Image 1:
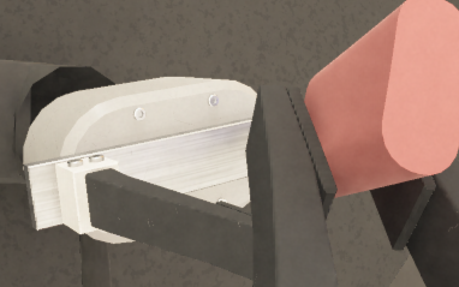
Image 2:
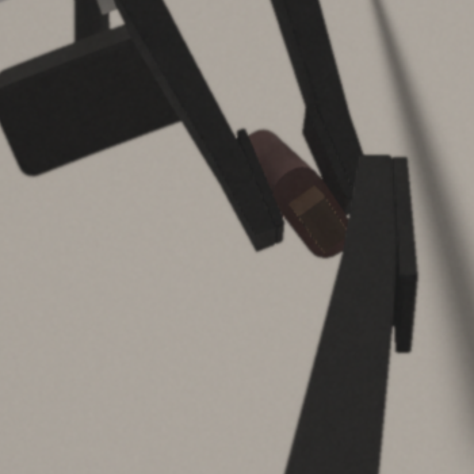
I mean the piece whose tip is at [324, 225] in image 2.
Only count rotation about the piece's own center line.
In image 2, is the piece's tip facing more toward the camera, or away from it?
toward

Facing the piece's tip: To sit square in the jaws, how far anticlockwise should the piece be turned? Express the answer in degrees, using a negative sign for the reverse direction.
-16

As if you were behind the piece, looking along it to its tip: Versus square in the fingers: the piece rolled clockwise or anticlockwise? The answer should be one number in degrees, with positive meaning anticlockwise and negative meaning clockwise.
-16

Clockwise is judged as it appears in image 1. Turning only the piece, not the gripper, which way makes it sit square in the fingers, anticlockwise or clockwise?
anticlockwise
